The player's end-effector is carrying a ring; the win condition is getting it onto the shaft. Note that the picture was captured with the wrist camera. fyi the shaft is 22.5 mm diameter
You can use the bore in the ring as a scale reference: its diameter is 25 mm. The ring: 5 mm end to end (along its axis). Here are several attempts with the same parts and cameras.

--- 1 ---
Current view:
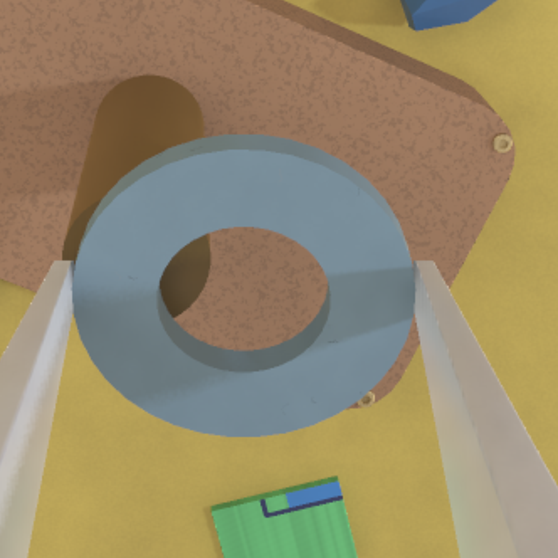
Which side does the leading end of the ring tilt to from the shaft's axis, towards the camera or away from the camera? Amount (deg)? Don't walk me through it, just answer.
8° towards
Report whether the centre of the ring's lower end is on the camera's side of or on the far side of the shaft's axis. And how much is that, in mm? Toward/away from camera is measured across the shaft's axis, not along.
1.3 mm to the far side
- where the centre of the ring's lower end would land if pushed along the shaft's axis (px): [242, 266]
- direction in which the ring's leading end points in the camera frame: [0.00, -0.36, 0.93]

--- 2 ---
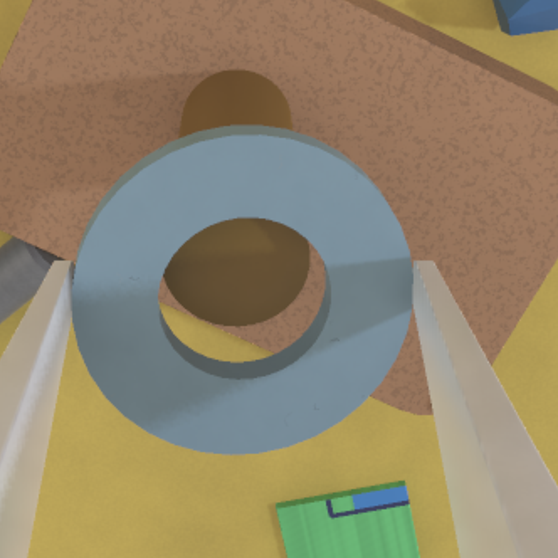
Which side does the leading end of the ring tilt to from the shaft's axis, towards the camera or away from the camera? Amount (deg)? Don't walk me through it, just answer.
2° away
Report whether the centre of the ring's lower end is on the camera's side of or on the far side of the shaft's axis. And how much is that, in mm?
2.7 mm to the far side
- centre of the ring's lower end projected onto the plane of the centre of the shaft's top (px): [241, 275]
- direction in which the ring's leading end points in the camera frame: [-0.10, -0.19, 0.98]

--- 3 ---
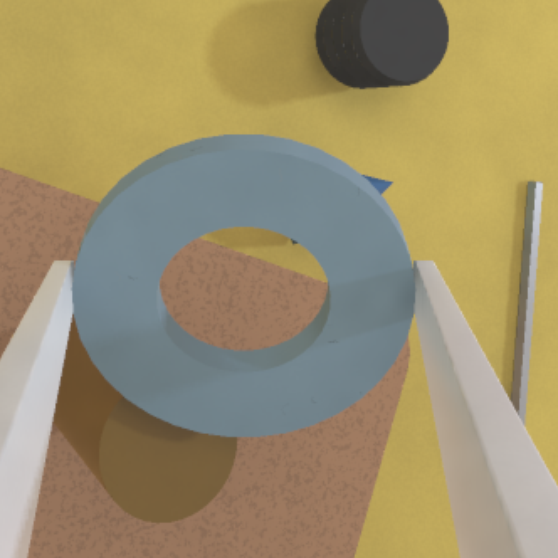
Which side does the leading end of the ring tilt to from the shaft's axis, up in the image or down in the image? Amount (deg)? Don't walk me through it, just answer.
27° up
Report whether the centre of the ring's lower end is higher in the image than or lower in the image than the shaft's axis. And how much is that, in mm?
26.7 mm higher
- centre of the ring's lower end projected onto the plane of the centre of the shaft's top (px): [210, 269]
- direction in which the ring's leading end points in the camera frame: [0.00, -0.36, 0.93]

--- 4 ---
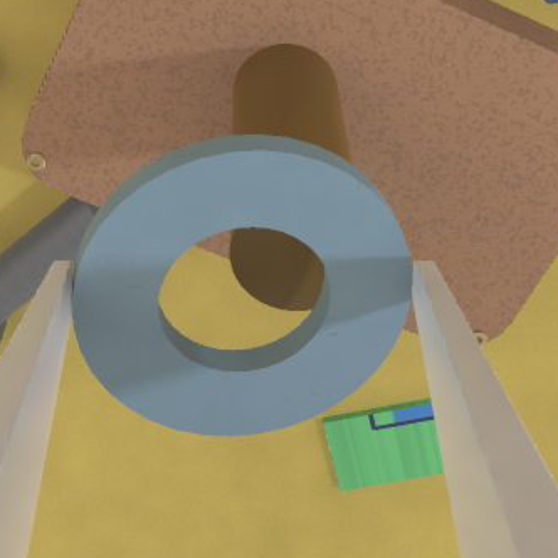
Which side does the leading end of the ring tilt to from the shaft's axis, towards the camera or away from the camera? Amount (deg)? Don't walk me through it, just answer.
1° towards
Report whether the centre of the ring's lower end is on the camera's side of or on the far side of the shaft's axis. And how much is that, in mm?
5.3 mm to the camera's side
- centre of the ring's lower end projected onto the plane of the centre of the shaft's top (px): [241, 227]
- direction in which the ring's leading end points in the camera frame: [-0.12, -0.37, 0.92]

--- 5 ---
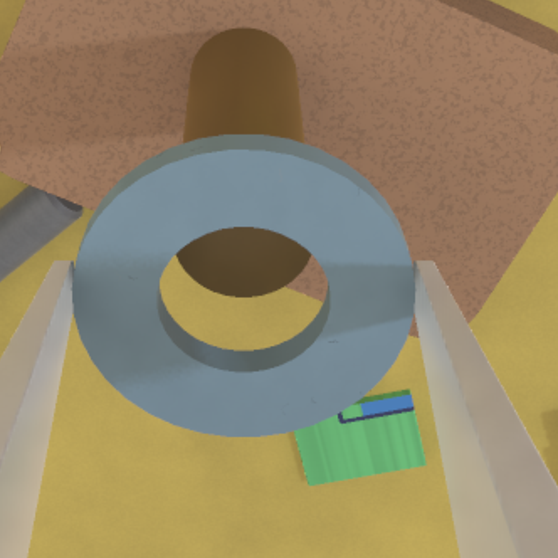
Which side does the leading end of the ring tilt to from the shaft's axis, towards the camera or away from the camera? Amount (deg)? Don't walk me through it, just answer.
0°
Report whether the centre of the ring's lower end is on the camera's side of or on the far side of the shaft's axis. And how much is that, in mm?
0.0 mm
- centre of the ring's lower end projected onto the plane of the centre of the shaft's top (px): [243, 238]
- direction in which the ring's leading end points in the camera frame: [0.00, -0.36, 0.93]

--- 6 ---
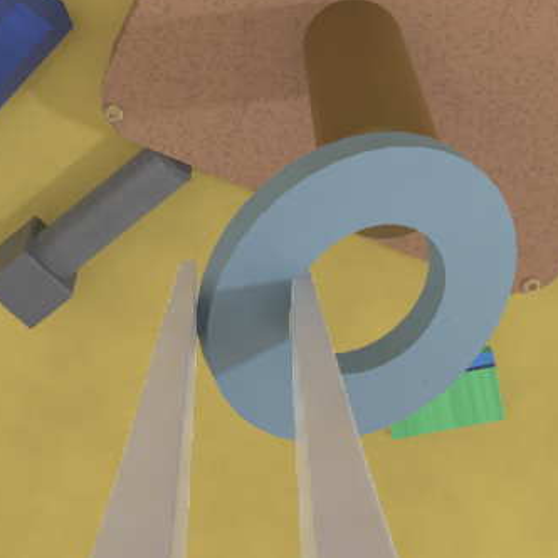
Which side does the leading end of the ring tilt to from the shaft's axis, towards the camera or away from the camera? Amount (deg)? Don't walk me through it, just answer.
5° towards
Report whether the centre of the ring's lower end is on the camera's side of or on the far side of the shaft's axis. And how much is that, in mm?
1.7 mm to the camera's side
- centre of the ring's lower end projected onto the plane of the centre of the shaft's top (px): [338, 182]
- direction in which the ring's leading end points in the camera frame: [-0.35, -0.34, 0.87]

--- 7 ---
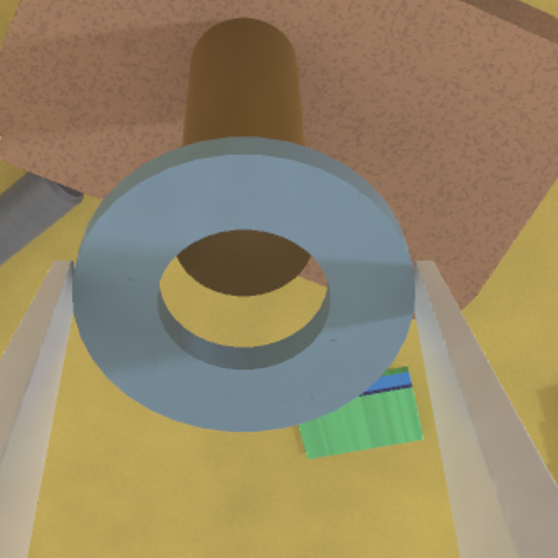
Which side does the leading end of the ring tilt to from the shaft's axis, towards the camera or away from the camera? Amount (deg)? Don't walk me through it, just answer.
0°
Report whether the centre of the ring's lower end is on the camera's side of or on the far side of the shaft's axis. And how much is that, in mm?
1.2 mm to the camera's side
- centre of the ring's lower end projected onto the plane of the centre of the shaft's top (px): [243, 232]
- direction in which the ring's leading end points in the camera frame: [0.00, -0.40, 0.92]

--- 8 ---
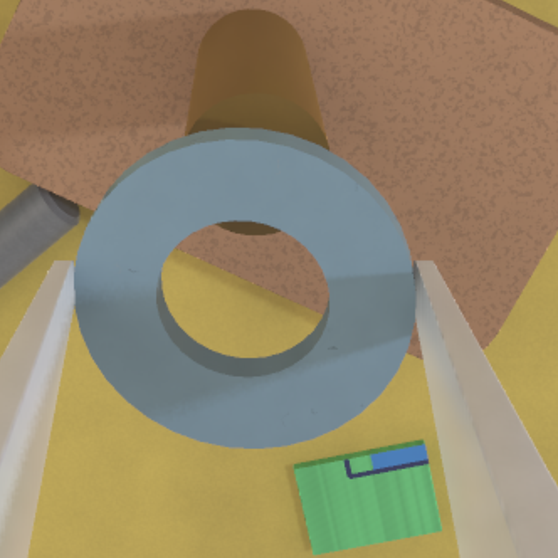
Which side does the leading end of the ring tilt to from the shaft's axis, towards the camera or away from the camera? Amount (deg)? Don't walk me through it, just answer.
3° towards
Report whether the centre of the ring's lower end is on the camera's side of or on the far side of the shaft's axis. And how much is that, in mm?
16.4 mm to the far side
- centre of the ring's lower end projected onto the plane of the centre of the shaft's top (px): [245, 268]
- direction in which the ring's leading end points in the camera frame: [0.08, -0.25, 0.96]
